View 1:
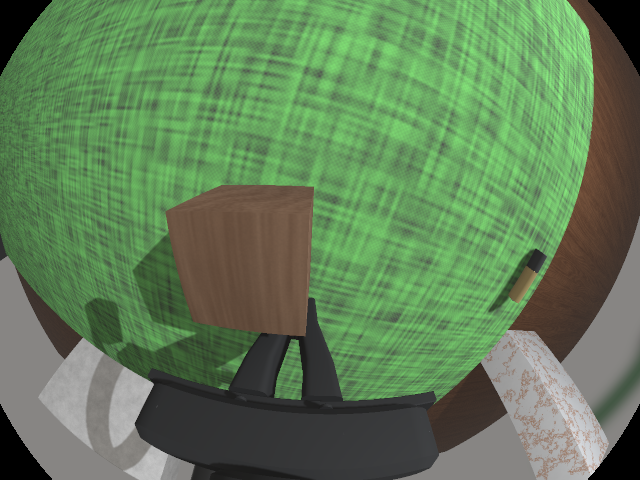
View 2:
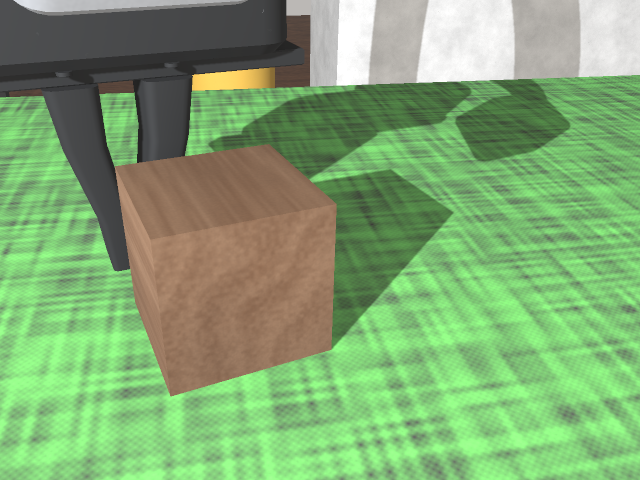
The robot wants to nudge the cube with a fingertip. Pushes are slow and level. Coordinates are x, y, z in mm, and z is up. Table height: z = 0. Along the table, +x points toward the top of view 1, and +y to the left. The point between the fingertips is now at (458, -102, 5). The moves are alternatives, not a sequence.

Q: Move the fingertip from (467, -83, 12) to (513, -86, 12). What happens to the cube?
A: It slides along with almost no turn.

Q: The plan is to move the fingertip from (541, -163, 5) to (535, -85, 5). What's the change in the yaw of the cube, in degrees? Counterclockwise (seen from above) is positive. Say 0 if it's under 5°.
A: 52

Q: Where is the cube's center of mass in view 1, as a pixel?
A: (254, 250)

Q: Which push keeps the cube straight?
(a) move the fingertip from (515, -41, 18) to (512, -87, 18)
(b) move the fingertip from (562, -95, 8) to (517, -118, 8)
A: (a)

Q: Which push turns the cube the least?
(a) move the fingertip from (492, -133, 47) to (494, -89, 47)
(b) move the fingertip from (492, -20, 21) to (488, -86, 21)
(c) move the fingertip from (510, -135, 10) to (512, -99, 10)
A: (c)

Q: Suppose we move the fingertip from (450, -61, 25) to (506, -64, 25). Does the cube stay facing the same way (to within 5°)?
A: No.

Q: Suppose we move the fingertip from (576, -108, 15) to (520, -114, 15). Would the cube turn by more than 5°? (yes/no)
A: yes

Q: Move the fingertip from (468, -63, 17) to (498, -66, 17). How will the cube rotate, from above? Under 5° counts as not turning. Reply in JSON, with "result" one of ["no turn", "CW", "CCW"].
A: {"result": "CW"}

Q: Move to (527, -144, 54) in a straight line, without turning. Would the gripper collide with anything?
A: Yes.

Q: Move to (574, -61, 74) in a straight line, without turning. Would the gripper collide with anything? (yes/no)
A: yes

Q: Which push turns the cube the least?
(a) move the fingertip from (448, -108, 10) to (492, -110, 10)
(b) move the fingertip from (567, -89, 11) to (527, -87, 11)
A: (b)

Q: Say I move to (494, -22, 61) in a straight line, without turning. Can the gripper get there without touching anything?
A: No.
